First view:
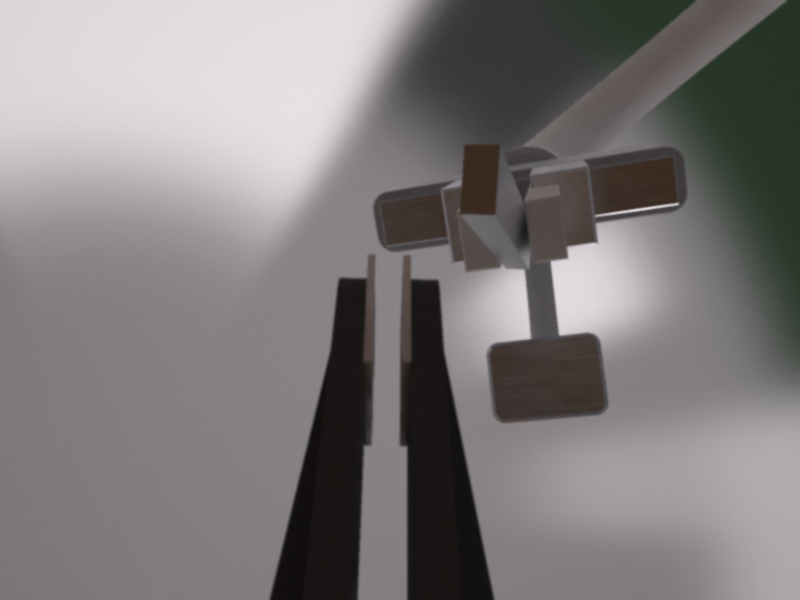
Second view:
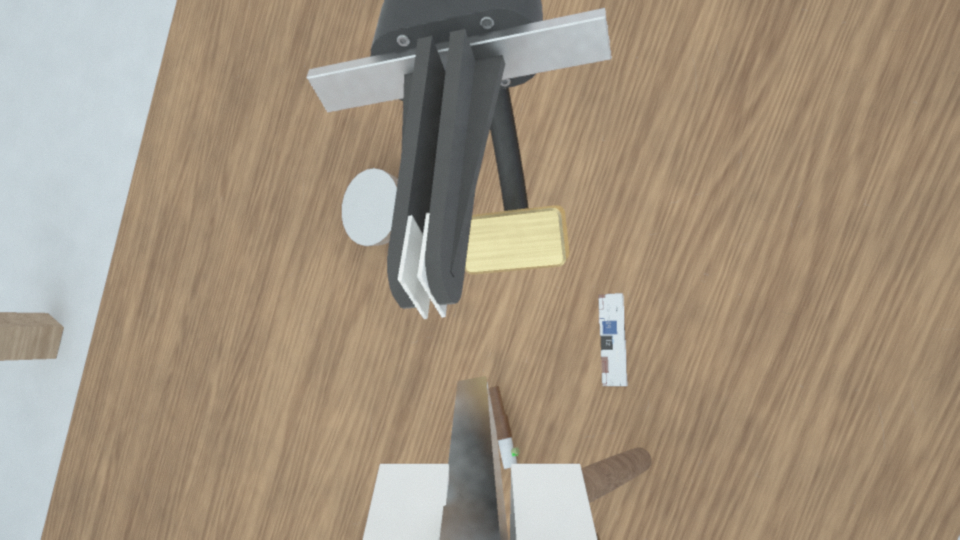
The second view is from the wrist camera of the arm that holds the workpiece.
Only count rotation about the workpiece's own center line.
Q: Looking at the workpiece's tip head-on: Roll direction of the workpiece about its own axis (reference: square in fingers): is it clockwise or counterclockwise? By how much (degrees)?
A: clockwise, 10 degrees
